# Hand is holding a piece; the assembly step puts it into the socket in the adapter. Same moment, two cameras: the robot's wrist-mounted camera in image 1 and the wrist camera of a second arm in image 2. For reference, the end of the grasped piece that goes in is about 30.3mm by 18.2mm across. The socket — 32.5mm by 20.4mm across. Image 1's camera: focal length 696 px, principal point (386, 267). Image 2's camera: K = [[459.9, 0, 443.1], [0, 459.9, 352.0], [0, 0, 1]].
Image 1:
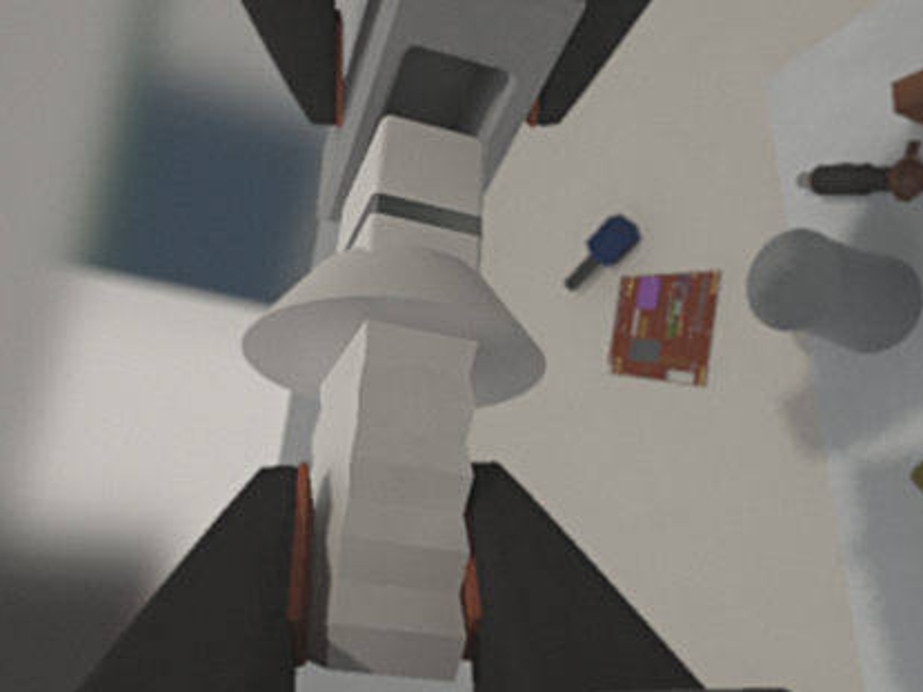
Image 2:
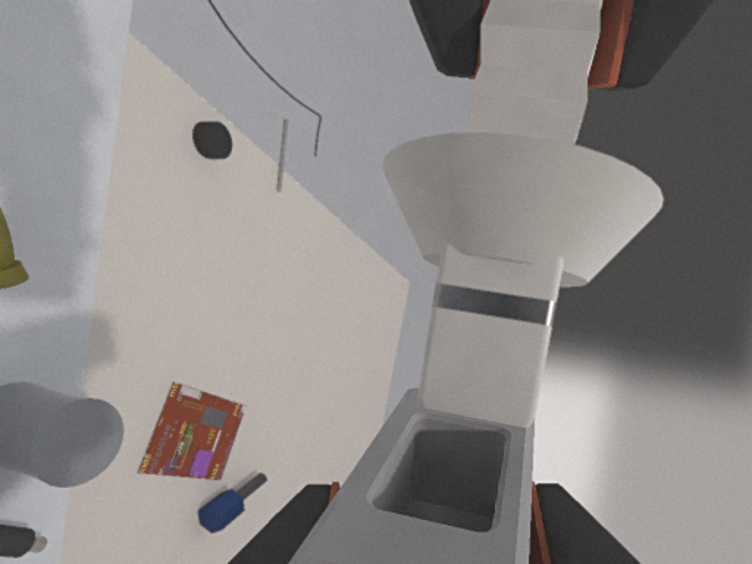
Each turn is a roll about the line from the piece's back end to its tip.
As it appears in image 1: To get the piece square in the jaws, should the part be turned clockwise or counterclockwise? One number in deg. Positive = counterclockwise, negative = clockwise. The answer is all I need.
15
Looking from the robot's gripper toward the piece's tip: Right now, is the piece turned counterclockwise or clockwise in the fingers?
clockwise
